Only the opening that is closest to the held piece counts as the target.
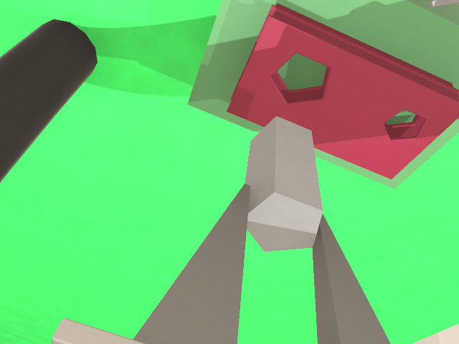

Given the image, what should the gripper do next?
Tilt the held piece's tail end 4° left and 10° farther from the camera, pivoting on its tip. Move the held piece 7.8 mm right and 18.1 mm closer to the camera. Then guide it straight in.
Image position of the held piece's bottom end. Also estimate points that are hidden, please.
(282, 144)
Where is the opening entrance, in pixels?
(300, 81)
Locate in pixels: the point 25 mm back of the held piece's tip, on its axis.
(282, 166)
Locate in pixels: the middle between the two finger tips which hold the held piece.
(281, 202)
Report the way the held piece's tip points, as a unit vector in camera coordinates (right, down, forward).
[0.12, -0.57, 0.81]
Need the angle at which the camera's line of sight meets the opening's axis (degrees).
31
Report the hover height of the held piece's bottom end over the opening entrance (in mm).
45.3
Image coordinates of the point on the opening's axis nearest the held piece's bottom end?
(297, 122)
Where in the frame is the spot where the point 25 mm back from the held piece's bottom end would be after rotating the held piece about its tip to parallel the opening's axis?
(278, 172)
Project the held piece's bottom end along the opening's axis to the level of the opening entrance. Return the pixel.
(287, 103)
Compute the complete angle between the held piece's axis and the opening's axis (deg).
11
